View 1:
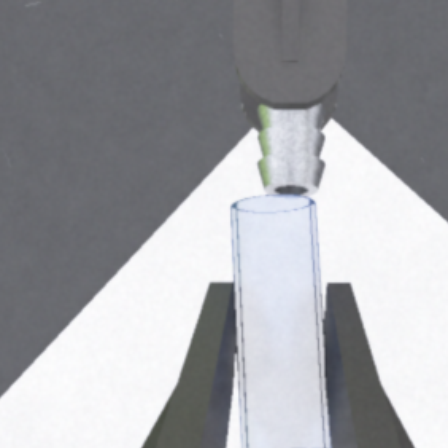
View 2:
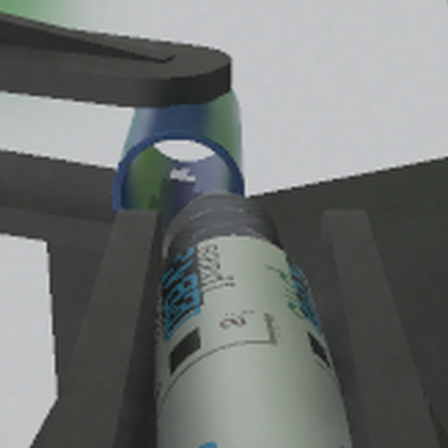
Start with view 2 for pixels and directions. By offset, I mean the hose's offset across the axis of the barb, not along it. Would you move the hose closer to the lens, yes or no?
No
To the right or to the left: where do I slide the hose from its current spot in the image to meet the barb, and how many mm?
To the right, 4.4 mm
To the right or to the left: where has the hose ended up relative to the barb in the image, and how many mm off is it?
To the left, 4.4 mm
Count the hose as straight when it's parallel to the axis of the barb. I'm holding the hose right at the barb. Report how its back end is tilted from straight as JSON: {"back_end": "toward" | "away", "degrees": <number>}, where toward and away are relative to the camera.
{"back_end": "away", "degrees": 4.0}
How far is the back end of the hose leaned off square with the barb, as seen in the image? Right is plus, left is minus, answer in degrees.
3.2°
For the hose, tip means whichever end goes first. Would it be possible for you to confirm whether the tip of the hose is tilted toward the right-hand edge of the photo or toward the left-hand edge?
It is tilted toward the left-hand edge.
